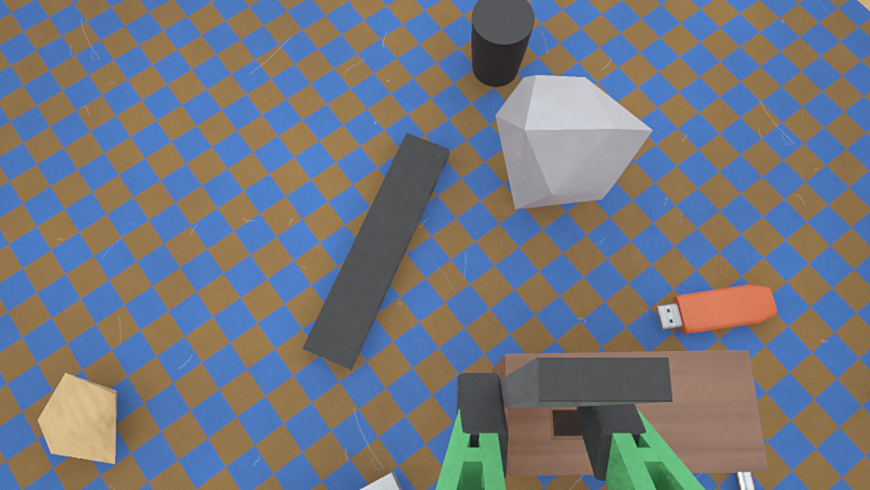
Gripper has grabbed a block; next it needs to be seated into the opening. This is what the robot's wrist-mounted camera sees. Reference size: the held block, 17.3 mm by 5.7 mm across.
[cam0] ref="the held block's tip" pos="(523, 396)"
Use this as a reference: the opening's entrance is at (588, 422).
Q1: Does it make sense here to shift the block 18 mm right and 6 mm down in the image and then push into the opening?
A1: No. Tilt the block's tail end 3° up in the image, pivoting on its leading end. Then make that move, and push it straight in.
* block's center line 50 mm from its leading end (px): (556, 389)
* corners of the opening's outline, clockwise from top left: (552, 409), (621, 408), (623, 435), (554, 436)
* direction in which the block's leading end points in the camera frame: [0.01, 0.25, 0.97]
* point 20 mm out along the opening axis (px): (607, 419)
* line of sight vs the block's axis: 7°
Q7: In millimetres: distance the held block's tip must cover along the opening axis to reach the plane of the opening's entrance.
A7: Unclear from nearly end-on: about 0 to 12 mm. A look from the side would help.
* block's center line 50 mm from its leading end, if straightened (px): (559, 377)
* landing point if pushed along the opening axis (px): (520, 398)
